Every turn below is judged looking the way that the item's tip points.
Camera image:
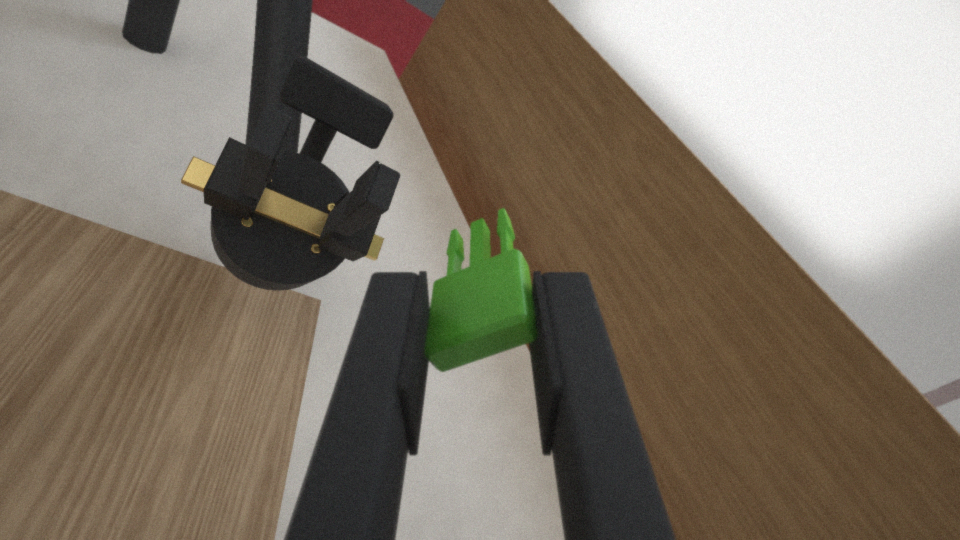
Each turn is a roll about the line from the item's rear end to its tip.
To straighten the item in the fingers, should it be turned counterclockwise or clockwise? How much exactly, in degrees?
Clockwise, 26°
